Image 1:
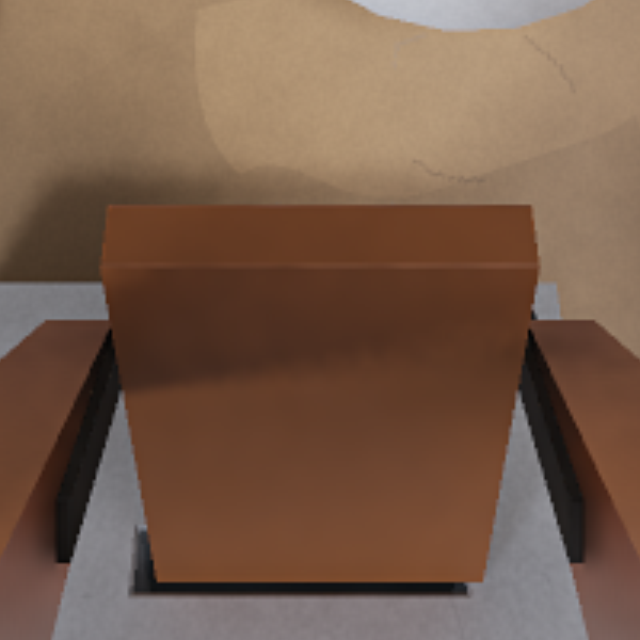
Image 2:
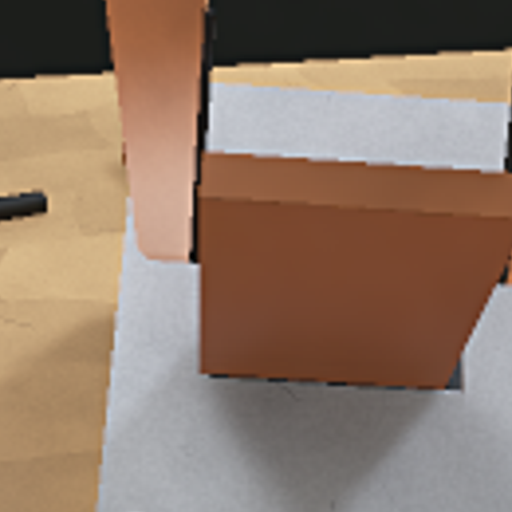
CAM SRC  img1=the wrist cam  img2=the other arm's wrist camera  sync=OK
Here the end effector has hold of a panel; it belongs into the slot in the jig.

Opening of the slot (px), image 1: x=300, y=559
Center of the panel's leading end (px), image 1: x=320, y=554
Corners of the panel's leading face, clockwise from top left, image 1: x=161, y=527, x=478, y=527, x=483, y=582, x=156, y=582
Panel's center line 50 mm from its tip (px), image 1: x=320, y=315
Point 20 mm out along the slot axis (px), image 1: x=298, y=477
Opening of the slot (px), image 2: x=337, y=361
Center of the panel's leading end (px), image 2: x=322, y=362
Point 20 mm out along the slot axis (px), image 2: x=349, y=315
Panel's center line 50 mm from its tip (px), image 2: x=354, y=230
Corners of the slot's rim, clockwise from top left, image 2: x=213, y=331, x=461, y=348, x=461, y=390, x=210, y=374
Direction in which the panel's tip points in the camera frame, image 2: [-0.05, 0.42, 0.91]
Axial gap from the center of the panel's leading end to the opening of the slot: 0 mm
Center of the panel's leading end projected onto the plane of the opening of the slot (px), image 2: x=322, y=363
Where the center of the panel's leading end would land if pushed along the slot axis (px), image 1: x=320, y=555

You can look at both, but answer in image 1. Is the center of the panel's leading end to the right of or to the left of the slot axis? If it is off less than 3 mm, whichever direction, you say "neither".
neither
